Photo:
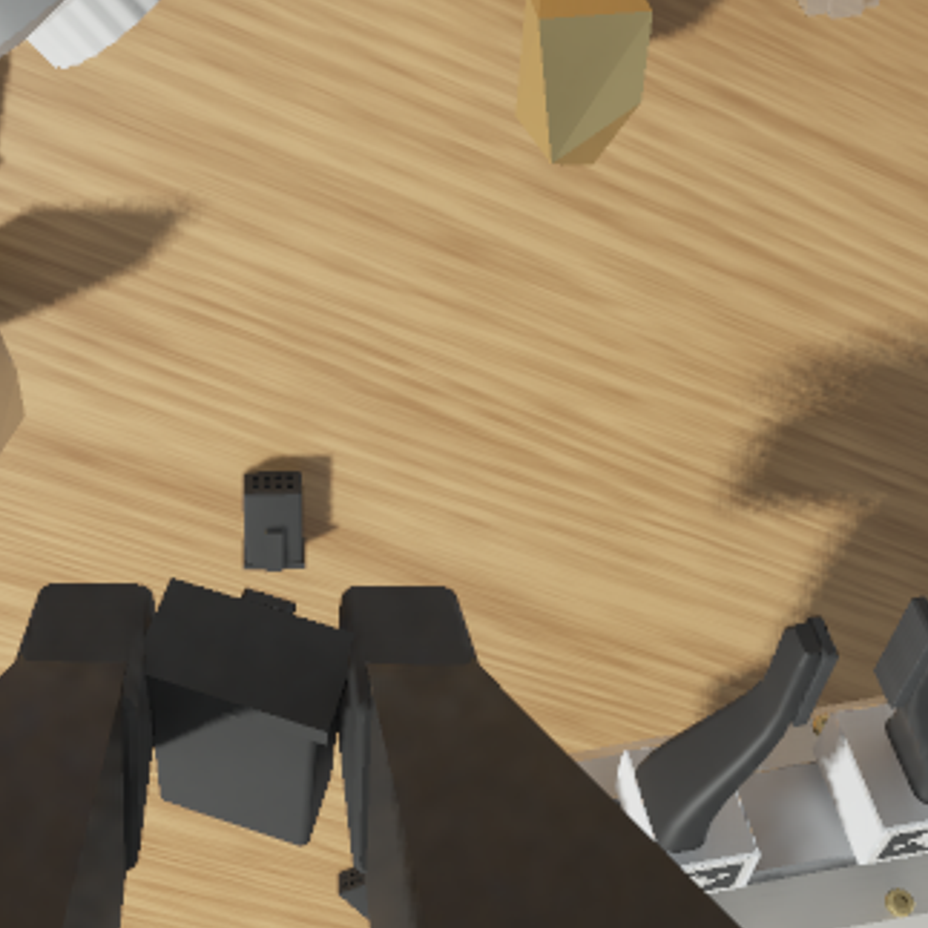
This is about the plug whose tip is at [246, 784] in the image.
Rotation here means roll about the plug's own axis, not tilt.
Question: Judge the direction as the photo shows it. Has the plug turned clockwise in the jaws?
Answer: Yes
